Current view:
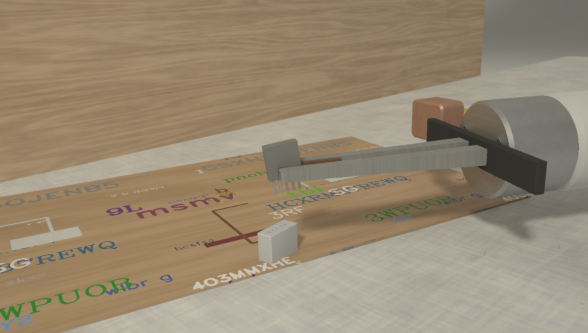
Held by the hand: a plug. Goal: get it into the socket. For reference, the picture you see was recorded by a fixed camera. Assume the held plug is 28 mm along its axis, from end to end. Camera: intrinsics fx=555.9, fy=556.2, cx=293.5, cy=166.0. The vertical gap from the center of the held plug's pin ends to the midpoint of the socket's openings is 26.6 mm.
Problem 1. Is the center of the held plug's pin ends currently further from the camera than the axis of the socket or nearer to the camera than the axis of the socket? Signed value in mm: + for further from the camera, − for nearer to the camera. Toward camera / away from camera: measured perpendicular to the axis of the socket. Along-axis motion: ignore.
-13.3

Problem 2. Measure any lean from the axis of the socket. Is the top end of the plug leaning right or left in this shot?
Left.

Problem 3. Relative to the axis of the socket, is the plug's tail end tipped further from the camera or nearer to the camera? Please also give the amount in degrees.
Nearer, 3°

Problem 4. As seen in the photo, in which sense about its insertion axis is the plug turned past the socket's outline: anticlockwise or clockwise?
clockwise

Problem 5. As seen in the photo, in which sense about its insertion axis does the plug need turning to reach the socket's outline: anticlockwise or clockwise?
anticlockwise

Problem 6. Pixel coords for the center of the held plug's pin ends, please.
(287, 191)

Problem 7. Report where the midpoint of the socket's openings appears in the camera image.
(277, 227)

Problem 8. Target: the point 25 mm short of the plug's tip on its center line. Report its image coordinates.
(280, 148)

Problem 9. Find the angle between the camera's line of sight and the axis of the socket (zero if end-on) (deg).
67°

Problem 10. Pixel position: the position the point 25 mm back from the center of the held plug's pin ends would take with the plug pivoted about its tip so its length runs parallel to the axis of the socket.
(286, 146)

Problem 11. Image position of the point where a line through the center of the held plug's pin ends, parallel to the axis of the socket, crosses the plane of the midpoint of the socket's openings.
(289, 236)
